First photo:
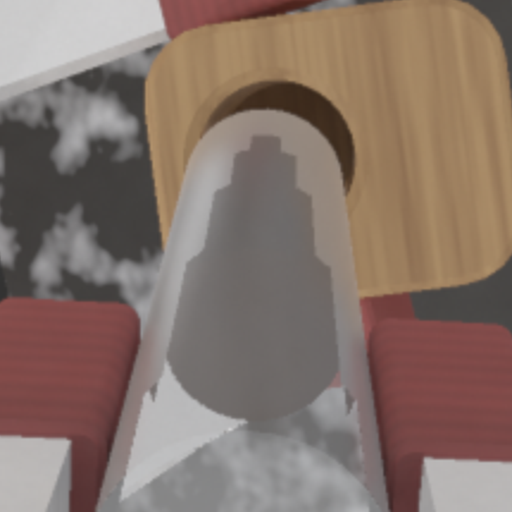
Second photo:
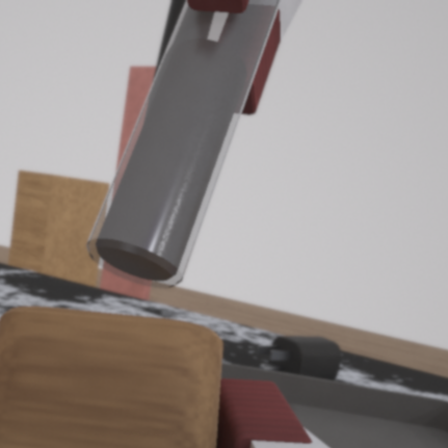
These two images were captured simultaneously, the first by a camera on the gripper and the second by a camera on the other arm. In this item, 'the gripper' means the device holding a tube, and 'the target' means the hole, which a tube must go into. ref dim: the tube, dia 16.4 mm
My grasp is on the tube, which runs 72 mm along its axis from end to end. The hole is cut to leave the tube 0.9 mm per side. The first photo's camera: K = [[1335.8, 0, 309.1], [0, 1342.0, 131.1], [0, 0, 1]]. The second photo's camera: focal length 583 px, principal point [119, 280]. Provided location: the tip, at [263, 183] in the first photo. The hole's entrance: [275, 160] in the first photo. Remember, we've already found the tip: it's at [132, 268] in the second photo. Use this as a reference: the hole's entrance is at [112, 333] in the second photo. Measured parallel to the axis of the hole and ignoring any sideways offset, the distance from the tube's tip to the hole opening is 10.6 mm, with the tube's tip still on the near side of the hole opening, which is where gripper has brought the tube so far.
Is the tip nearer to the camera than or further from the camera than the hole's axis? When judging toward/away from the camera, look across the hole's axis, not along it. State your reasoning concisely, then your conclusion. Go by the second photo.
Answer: Tip at [132, 268], hole at [112, 333]
Gap along the axis ≈ 10.6 mm
Pushed straight in, it lands at [124, 333]
Its miss has a component of 1.5 px nearer to the camera
Scale that way ≈ 1.34 px/mm
Offset = 1.5 / 1.34 = 1.1 mm
=> Nearer

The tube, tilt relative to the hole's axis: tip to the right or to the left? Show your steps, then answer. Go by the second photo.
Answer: Tip at [132, 268]
50 mm back along its center line: [224, 25]
If it were straight, that would be at [163, 14]
The difference has a component of 61.9 px to the right
At about 5.42 px/mm, that's 61.9 / 5.42 = 11.4 mm
Its back end leans asin(11.4 / 50) = 13° that way, so its tip points to the left
=> Left
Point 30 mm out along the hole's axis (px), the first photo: [258, 175]
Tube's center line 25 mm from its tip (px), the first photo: [258, 266]
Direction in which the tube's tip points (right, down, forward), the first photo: [-0.02, -0.25, 0.97]
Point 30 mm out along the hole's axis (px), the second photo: [134, 163]
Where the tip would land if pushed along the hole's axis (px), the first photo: [269, 177]
